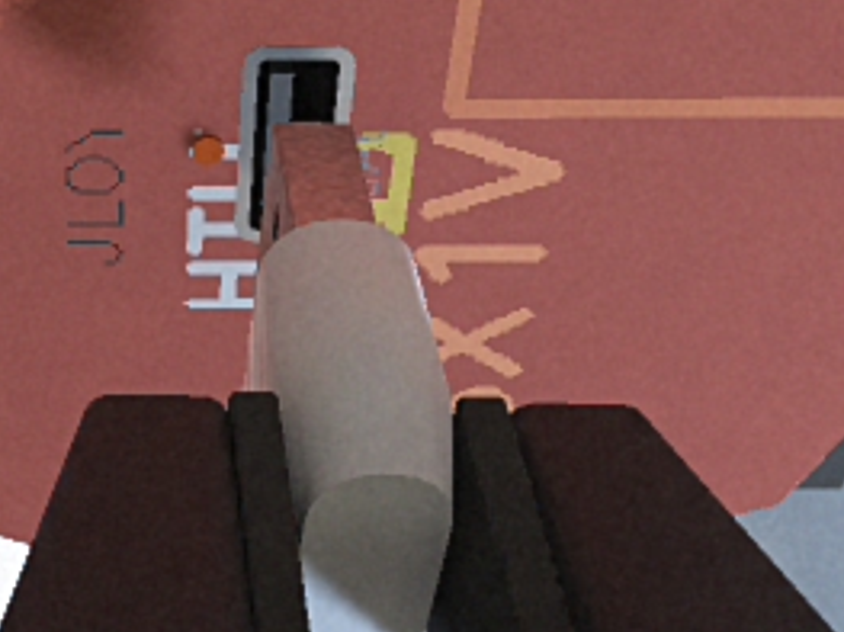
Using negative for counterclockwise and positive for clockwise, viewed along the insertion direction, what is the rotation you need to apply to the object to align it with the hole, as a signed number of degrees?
-2.8°
